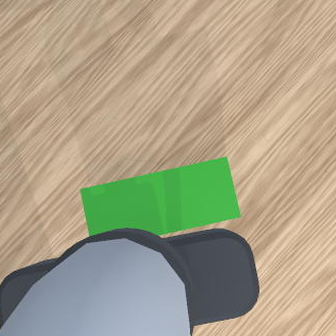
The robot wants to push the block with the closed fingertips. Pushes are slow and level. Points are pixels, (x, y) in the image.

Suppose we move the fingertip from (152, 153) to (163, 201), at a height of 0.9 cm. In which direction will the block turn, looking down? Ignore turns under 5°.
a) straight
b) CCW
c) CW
a
